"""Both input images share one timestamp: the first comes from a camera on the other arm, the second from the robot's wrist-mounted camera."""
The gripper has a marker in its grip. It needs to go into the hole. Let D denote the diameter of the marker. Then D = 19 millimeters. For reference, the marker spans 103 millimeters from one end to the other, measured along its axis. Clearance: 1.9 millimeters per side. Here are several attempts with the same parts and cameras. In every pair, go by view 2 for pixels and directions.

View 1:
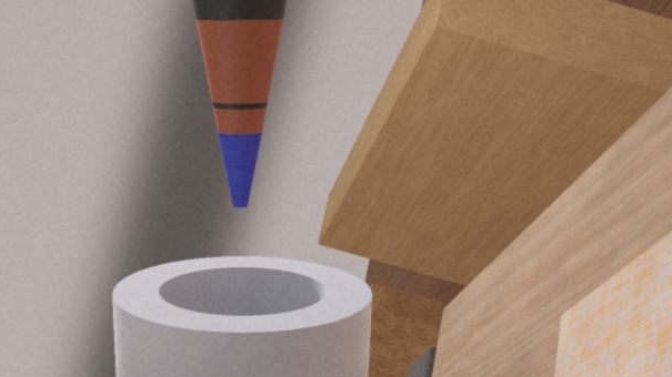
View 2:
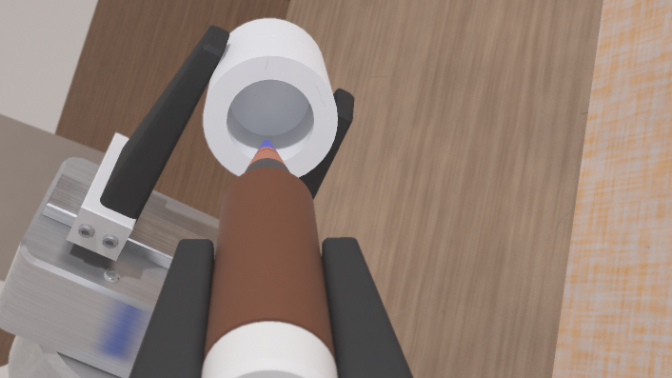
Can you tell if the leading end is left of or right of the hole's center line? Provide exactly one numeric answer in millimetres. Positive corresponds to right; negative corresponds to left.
-1.1
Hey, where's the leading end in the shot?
[266, 143]
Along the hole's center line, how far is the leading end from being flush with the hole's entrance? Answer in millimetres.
11.8 mm

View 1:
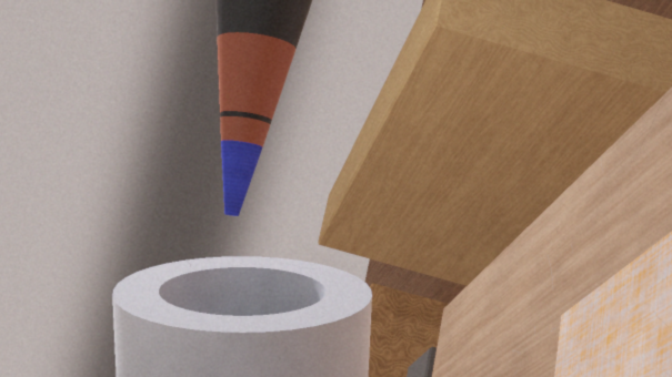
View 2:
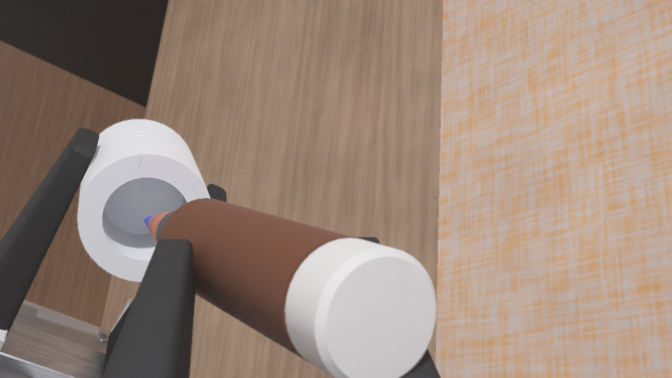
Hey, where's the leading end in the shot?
[148, 220]
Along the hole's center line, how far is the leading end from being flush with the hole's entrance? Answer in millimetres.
9.7 mm

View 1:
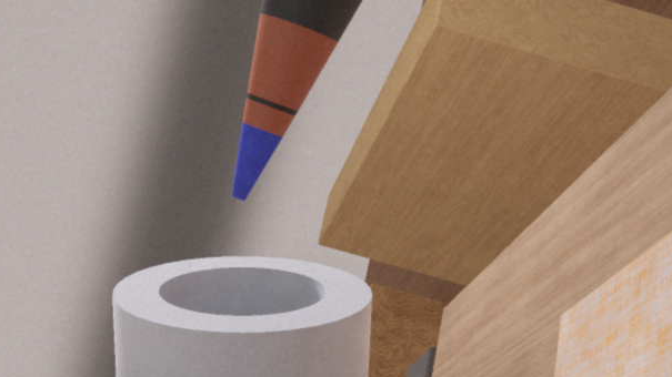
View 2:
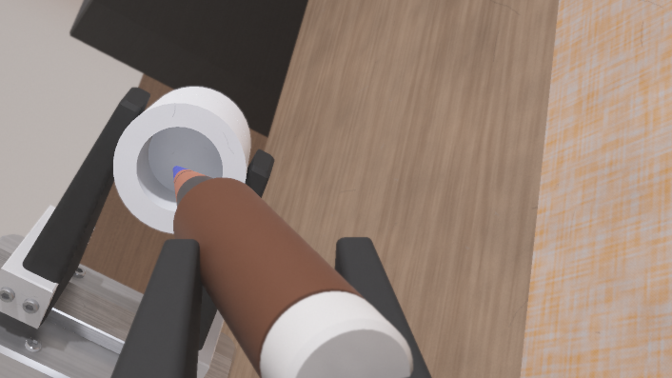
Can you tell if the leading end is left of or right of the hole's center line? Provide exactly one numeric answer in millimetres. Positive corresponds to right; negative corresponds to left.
0.7
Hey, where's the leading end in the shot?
[176, 169]
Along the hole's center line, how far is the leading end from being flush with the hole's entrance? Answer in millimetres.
12.1 mm
